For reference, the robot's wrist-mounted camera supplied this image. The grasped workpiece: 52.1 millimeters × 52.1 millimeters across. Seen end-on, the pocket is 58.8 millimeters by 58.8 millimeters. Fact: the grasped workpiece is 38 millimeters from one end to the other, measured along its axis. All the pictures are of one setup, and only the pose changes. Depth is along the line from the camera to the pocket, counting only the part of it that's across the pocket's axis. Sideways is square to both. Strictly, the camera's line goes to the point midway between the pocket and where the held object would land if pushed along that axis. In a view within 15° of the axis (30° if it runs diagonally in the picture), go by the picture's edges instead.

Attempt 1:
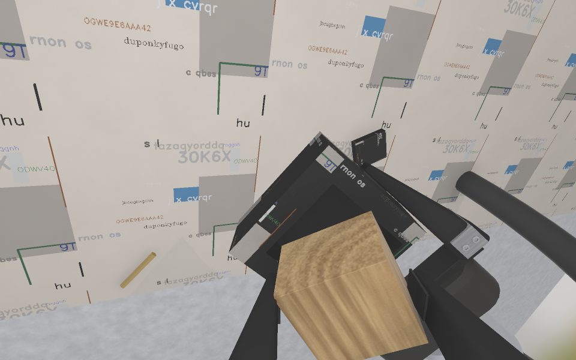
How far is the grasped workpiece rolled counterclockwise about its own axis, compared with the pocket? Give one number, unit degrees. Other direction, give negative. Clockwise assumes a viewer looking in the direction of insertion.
-20
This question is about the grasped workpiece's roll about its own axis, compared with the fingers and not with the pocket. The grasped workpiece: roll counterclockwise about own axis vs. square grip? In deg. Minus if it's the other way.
+28
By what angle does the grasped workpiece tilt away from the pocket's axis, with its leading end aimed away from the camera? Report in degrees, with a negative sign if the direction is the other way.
-5
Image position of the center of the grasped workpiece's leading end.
(344, 263)
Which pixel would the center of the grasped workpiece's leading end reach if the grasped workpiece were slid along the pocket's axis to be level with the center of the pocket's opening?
(340, 250)

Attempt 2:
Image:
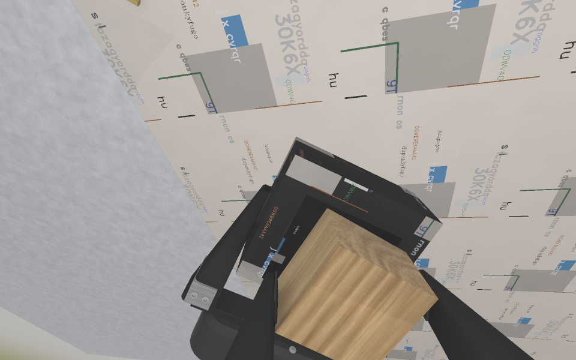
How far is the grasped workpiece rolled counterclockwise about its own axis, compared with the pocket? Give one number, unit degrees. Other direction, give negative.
-6
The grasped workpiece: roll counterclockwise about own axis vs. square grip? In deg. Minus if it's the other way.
-32
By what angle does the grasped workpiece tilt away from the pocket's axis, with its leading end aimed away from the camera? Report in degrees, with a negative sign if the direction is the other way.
+1
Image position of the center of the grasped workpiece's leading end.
(340, 266)
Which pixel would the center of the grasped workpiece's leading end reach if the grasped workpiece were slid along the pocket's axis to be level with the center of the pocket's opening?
(339, 263)

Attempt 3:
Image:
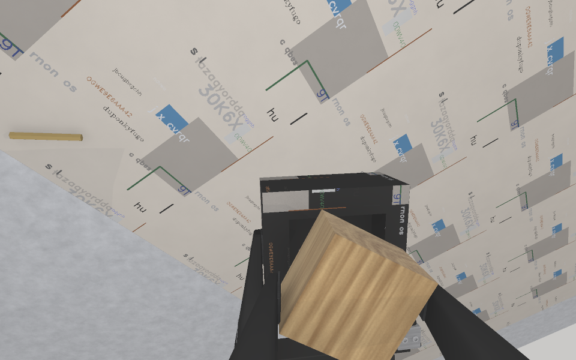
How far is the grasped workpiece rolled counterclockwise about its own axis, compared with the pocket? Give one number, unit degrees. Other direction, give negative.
-29
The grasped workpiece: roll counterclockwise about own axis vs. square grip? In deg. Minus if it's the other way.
-28
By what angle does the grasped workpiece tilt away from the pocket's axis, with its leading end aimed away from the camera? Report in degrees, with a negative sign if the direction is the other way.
+4
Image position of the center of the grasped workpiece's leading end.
(340, 269)
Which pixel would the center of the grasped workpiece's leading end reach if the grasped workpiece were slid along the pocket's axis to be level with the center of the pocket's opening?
(333, 258)

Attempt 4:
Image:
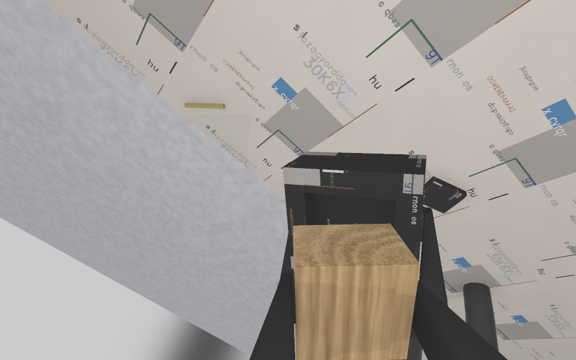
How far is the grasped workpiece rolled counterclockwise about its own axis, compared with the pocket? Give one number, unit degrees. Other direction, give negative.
-3
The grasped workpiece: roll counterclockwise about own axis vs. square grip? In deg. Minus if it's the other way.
0
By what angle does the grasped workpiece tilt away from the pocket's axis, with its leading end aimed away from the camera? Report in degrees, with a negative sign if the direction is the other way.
+10
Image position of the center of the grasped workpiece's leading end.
(339, 266)
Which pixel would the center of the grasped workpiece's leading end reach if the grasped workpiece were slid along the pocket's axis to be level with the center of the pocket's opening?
(354, 236)

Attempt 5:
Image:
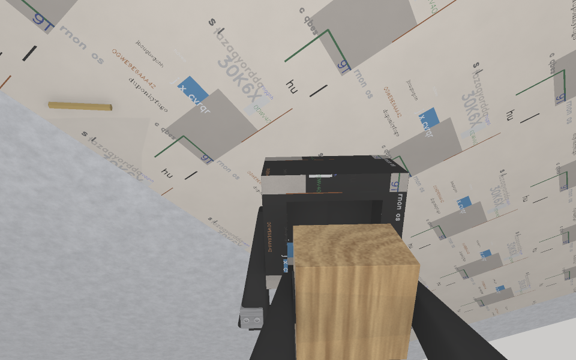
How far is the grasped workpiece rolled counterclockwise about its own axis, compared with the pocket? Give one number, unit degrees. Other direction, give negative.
0
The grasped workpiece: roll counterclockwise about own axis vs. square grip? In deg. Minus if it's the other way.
0
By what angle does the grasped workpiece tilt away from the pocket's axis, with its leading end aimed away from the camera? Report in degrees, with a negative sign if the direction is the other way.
0
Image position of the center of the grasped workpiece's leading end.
(339, 266)
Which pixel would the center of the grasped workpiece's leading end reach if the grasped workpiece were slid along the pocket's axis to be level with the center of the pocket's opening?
(333, 243)

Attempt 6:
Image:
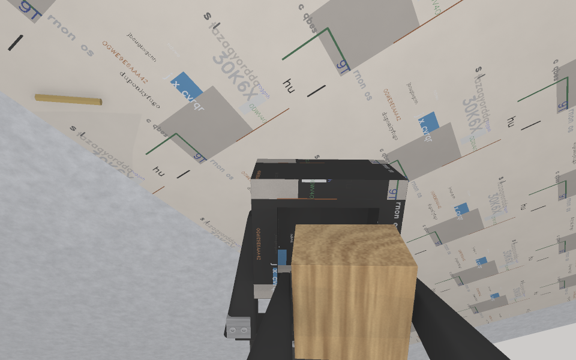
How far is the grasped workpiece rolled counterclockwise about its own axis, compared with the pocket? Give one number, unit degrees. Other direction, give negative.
+3
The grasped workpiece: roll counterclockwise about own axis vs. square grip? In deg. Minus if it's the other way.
+1
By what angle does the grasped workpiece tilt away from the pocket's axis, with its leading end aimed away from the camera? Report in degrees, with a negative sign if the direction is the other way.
+1
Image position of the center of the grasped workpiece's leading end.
(343, 266)
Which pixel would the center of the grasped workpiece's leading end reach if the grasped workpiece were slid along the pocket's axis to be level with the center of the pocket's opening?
(339, 253)

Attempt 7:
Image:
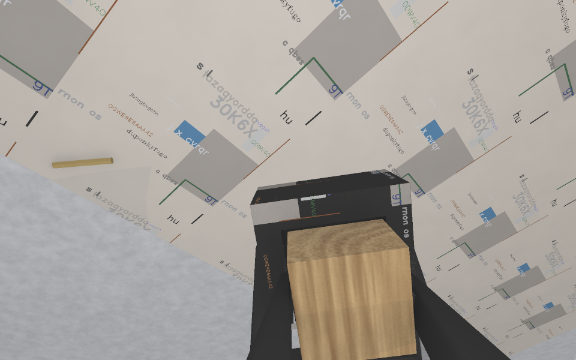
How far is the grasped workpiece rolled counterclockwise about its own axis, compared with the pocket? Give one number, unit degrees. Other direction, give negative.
0
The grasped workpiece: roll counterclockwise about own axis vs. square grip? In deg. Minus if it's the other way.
+7
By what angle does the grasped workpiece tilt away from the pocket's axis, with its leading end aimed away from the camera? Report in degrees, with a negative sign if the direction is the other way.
0
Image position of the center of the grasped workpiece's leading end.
(340, 268)
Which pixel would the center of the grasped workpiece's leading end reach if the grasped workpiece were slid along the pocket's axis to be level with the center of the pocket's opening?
(339, 266)

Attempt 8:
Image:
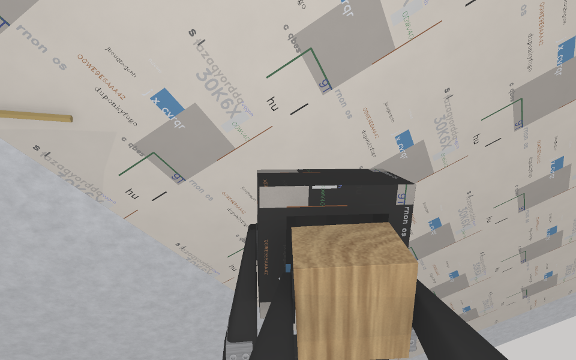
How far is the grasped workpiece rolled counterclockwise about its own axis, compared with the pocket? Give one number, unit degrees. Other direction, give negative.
+4
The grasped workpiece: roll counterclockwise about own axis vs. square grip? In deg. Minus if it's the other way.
+2
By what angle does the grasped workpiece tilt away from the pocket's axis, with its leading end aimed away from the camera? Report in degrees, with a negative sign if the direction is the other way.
-1
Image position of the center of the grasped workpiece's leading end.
(339, 266)
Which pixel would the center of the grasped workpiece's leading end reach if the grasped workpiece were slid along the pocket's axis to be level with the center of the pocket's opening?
(337, 261)
